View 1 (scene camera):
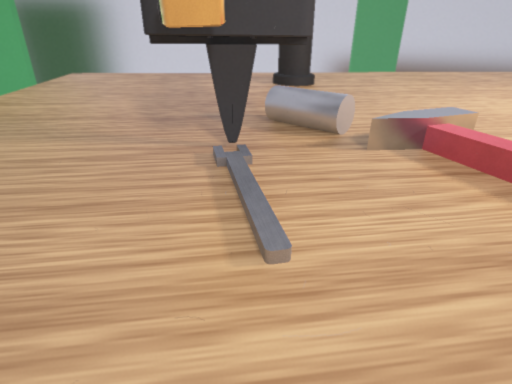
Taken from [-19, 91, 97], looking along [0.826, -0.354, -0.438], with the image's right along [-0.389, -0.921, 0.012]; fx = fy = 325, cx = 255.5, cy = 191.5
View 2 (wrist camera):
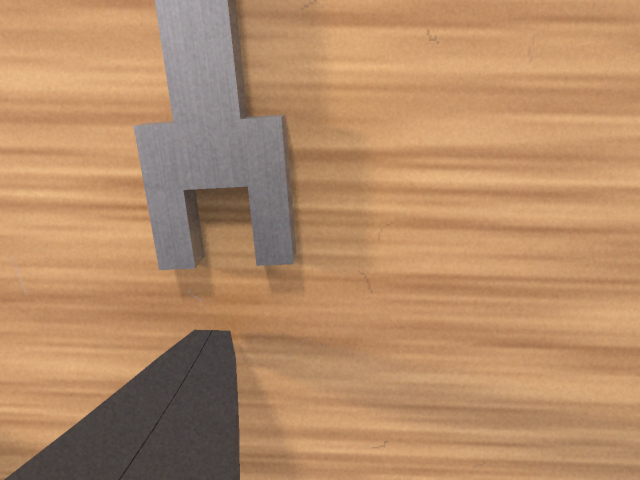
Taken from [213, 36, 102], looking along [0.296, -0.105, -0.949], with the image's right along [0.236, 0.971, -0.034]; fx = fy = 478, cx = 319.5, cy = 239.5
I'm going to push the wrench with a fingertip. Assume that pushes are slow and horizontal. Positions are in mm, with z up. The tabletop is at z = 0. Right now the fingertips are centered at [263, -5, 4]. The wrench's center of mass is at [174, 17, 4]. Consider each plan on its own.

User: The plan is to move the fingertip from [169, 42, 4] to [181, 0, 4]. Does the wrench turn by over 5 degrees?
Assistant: No

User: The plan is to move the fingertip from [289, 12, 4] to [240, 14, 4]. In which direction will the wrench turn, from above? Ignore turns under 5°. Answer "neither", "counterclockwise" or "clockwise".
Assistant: neither

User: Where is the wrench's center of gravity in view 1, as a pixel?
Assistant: [244, 181]

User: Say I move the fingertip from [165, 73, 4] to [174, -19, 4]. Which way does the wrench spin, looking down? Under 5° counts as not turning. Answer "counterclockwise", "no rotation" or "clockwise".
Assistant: counterclockwise

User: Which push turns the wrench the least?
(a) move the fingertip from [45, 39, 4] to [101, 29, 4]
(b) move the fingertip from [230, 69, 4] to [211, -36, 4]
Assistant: (a)

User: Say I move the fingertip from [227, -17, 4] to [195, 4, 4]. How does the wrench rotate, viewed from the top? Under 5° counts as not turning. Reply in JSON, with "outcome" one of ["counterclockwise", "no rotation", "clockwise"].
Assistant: {"outcome": "no rotation"}

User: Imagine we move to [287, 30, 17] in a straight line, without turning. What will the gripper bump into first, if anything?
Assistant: Nothing

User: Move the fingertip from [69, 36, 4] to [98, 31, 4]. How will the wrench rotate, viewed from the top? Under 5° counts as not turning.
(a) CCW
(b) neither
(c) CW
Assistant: b

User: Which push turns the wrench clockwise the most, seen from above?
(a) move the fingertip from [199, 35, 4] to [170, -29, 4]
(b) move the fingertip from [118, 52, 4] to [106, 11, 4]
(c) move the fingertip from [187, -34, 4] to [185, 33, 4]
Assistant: (a)
